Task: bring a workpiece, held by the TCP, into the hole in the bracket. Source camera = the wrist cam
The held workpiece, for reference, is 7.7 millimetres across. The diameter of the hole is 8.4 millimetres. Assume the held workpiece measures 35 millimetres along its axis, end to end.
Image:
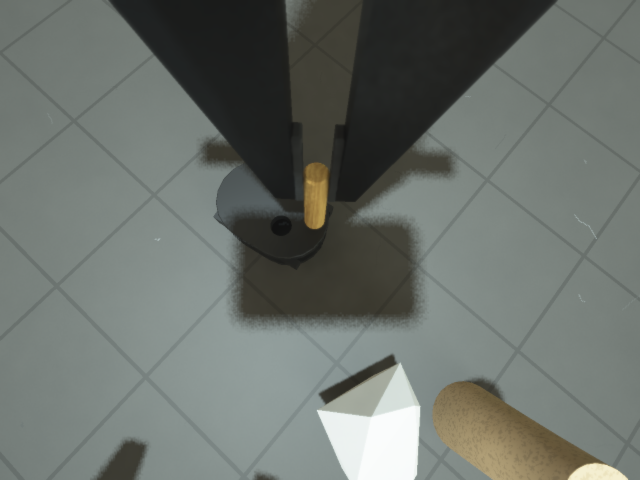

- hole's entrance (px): [281, 225]
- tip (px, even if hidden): [314, 220]
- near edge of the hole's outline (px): [282, 235]
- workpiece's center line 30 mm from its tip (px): [316, 181]
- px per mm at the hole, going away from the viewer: 2.5
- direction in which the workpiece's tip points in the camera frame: [-0.03, 0.34, 0.94]
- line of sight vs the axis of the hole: 15°
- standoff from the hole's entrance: 3 mm
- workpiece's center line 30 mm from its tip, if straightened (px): [316, 193]
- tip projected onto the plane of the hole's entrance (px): [314, 222]
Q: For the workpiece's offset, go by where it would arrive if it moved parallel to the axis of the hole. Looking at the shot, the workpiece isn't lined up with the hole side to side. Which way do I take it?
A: Left
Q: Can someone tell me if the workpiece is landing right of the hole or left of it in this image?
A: It's landing right of it.
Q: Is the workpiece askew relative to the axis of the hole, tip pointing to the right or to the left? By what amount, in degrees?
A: left, 1°
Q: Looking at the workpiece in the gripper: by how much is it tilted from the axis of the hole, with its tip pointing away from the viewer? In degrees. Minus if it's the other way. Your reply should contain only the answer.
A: -8
